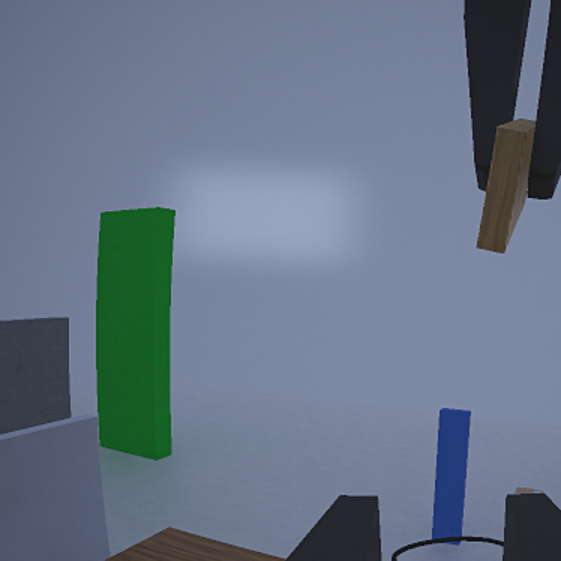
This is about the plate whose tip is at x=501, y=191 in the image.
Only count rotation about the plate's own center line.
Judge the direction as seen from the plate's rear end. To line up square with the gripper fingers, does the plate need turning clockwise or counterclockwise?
clockwise
